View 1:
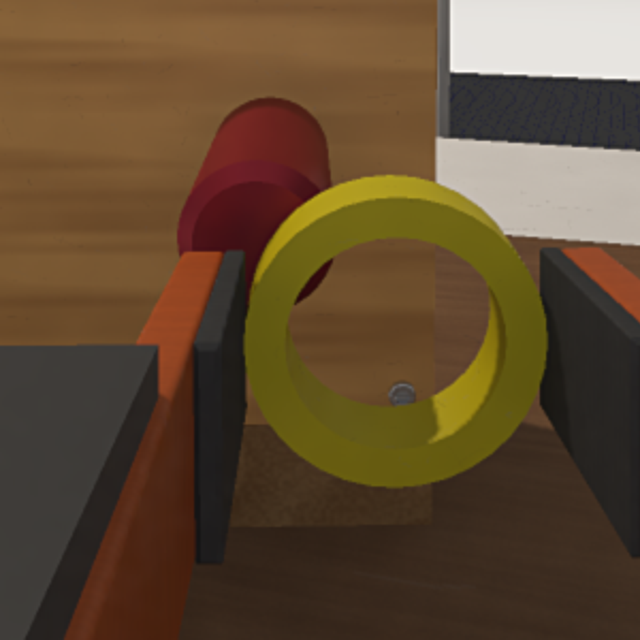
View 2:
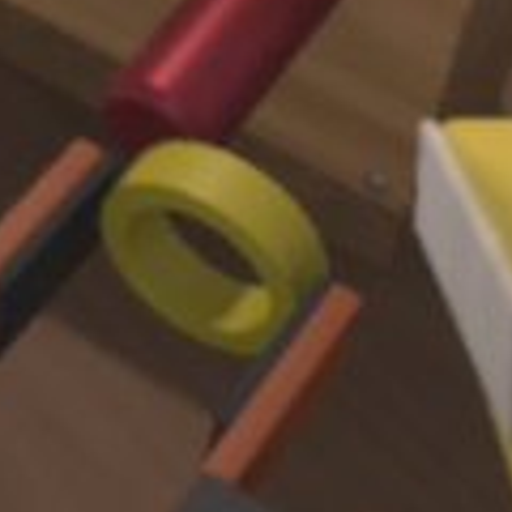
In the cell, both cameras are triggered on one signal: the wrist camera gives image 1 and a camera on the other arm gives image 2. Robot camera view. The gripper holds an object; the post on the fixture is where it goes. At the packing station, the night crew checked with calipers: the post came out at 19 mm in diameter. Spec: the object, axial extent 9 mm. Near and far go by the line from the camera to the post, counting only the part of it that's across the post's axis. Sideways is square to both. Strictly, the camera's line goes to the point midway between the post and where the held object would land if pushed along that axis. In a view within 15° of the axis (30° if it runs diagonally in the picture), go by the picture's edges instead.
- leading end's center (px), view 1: (388, 310)
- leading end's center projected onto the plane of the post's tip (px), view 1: (387, 305)
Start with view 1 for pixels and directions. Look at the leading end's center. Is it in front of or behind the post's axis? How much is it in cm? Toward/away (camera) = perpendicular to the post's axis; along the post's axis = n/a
behind, 0.8 cm
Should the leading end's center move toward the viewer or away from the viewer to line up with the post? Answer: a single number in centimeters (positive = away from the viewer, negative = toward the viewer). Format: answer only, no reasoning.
-0.8
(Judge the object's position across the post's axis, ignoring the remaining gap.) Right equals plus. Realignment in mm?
-15 mm
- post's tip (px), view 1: (256, 243)
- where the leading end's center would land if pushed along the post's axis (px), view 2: (234, 221)
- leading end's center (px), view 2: (229, 227)
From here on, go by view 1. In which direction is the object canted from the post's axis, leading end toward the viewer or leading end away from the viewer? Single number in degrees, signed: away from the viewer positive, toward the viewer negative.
0
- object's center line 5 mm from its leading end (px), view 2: (211, 251)
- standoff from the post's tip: 0.1 cm
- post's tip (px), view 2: (148, 138)
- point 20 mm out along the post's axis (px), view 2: (70, 232)
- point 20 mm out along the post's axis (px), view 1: (244, 316)
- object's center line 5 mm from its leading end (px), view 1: (392, 328)
